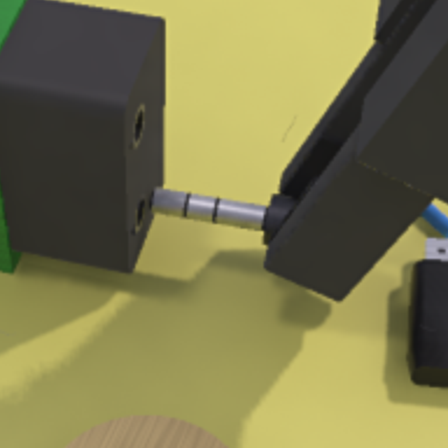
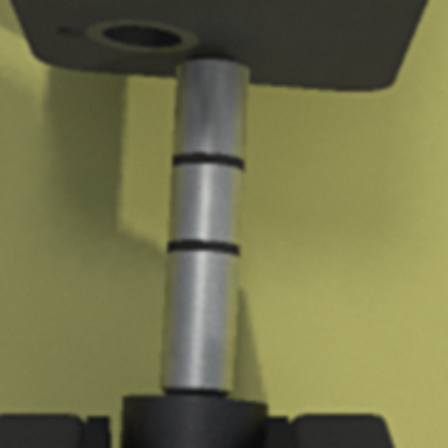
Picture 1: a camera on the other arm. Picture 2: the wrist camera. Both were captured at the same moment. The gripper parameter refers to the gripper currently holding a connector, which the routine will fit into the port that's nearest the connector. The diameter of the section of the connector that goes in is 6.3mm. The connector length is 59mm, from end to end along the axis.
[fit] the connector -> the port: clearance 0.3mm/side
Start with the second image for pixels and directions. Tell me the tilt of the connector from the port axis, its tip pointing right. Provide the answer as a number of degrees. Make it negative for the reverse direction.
-2

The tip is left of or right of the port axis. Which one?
right

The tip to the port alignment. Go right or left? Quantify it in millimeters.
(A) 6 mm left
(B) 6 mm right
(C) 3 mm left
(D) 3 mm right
A

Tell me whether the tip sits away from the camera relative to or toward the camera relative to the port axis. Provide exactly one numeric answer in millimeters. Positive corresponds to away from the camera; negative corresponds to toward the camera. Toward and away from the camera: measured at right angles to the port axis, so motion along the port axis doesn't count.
+1
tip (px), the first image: [151, 199]
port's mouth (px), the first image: [140, 212]
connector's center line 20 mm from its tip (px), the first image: [228, 212]
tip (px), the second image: [213, 58]
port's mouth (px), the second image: [142, 36]
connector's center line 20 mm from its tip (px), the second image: [201, 285]
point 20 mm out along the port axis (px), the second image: [122, 263]
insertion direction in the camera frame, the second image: [0.08, -0.99, 0.09]
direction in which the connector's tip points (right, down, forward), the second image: [0.05, -0.99, 0.09]
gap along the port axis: 1 mm
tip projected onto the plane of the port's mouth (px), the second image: [215, 46]
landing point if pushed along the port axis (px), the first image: [147, 198]
